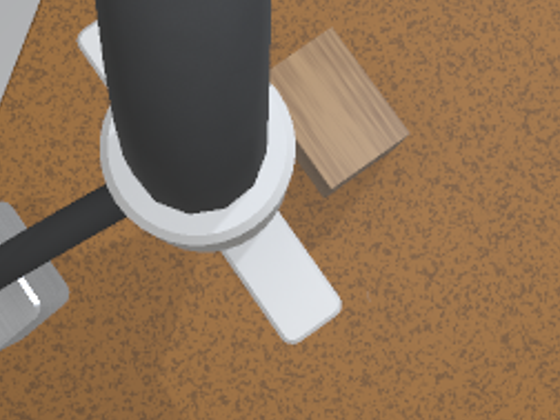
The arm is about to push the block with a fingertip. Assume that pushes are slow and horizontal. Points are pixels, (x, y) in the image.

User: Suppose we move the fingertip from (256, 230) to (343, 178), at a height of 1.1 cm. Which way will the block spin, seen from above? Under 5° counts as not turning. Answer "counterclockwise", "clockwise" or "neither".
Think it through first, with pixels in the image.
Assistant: In the image, it goes mostly right.
The center of mass is at (327, 116). Projected to the push's height, it's at (325, 120).
The push's line passes below the center of mass.
Pushing right, below the center of mass, turns it counterclockwise.
Answer: counterclockwise
